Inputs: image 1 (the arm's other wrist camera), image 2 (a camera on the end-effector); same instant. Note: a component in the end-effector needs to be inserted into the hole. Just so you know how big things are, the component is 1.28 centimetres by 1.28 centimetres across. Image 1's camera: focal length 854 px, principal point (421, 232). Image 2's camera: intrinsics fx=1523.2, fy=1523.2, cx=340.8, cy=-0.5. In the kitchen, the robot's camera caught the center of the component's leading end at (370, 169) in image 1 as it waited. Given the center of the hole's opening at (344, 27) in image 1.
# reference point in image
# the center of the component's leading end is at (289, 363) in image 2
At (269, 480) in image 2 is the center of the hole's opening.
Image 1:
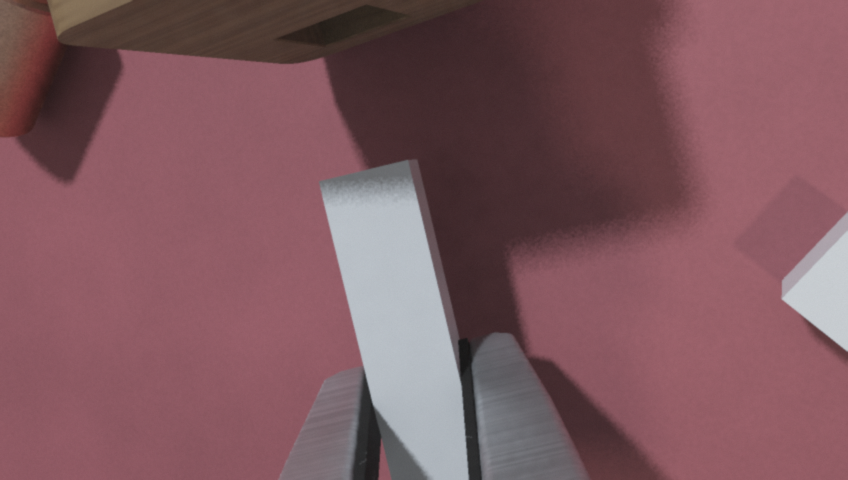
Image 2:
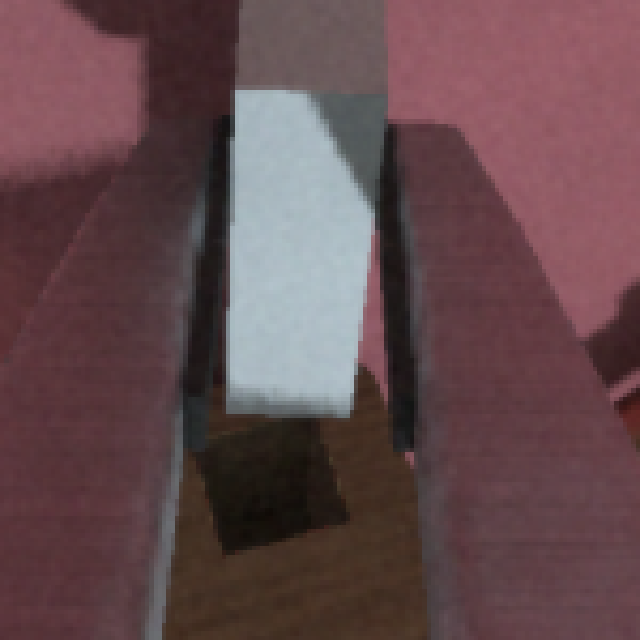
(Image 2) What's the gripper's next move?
Twist the component 18 degrees anticlockwise, as seen from its back end. Shift the component 1.9 mm to the left and 2.5 mm toward the viewer. Then slide it straight in.
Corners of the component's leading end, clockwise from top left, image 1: (318, 181), (407, 159), (417, 159), (336, 178)
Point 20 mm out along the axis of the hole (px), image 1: (379, 164)
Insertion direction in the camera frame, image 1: [-0.25, -0.97, -0.03]
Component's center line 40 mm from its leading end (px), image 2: (308, 103)
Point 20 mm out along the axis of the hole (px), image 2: (271, 384)
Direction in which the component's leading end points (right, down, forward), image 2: [-0.06, 0.74, 0.67]
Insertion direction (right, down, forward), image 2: [-0.04, 0.72, 0.69]
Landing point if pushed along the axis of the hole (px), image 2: (286, 460)
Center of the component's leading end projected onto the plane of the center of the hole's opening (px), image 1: (335, 34)
